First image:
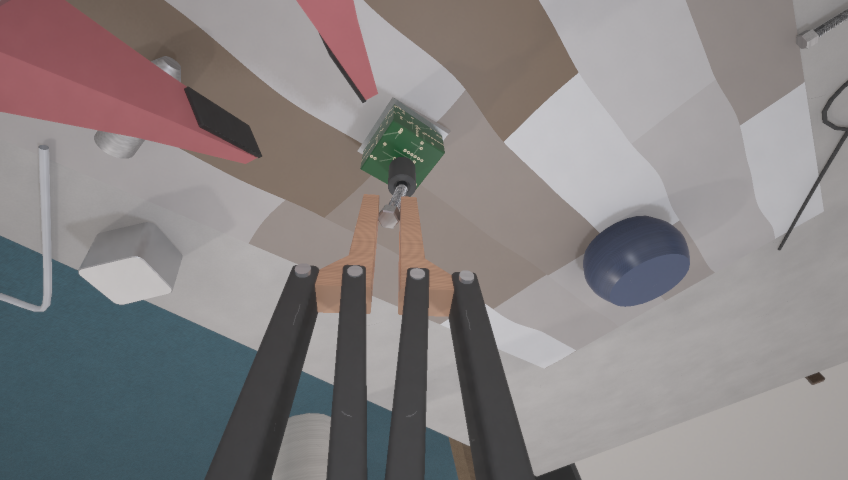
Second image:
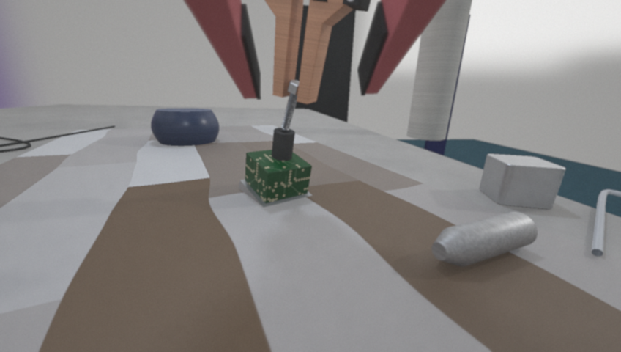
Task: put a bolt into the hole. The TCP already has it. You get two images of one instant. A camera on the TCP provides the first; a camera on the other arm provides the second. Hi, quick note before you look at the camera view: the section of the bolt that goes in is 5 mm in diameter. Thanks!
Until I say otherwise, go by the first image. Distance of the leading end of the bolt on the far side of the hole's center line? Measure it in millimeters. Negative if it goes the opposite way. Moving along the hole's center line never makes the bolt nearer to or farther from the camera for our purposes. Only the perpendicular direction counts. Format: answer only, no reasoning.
0.0

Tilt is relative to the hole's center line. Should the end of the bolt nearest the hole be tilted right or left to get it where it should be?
left
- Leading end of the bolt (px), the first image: [402, 189]
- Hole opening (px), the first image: [402, 187]
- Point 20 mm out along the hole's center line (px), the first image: [401, 212]
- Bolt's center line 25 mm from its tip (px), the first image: [389, 217]
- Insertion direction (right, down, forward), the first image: [-0.05, -0.62, 0.78]
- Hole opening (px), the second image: [284, 130]
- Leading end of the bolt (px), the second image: [284, 128]
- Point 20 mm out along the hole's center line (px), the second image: [288, 96]
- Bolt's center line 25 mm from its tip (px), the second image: [296, 86]
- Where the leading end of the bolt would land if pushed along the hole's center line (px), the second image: [284, 130]
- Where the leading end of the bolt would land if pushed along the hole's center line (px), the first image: [402, 187]

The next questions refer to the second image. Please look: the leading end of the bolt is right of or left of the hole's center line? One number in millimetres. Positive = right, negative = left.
0.0
